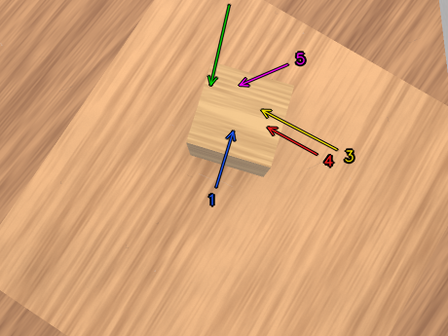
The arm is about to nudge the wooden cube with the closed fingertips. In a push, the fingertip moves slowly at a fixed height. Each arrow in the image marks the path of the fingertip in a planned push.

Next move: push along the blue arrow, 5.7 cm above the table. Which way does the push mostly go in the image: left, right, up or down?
up

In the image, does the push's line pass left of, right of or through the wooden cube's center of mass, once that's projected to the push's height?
Through it

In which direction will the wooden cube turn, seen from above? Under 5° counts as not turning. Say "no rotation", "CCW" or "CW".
no rotation
